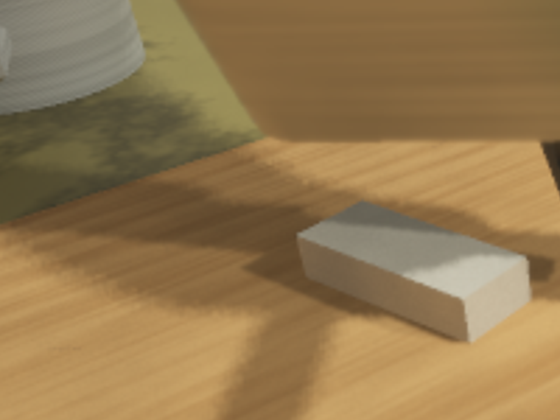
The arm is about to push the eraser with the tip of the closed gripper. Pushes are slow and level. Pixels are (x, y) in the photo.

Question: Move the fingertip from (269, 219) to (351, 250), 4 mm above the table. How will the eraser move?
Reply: It slides along with almost no turn.
